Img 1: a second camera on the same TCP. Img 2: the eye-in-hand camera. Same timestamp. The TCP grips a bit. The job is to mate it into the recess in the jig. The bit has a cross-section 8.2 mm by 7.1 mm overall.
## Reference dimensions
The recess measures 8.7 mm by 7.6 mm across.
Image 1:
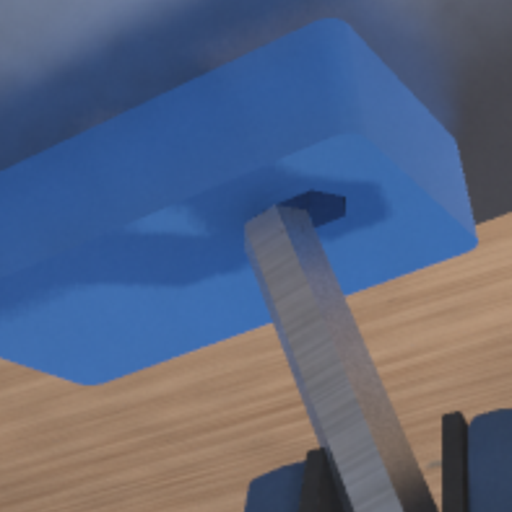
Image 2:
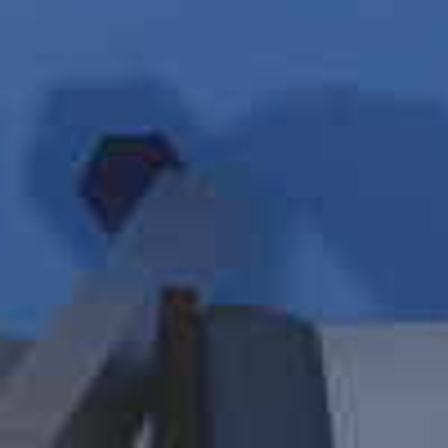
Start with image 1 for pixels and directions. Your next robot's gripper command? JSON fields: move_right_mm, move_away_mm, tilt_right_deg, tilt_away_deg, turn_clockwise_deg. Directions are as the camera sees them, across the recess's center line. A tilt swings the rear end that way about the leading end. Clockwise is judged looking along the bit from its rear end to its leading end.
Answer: {"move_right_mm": 4.4, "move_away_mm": 0.1, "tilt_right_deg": -13, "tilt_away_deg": 8, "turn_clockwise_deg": -5}
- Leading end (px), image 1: (273, 225)
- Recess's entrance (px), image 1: (312, 210)
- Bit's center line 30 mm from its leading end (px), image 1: (372, 465)
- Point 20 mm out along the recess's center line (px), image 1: (334, 379)
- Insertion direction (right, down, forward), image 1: [-0.14, -0.86, 0.48]
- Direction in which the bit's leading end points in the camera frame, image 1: [-0.36, -0.74, 0.57]
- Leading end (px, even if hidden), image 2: (191, 218)
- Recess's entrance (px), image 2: (135, 185)
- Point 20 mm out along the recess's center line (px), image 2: (147, 276)
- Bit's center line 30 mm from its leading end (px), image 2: (84, 386)
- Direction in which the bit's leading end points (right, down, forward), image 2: [0.30, -0.14, 0.94]
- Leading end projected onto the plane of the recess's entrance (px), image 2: (190, 212)
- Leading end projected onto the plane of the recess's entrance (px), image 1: (272, 214)
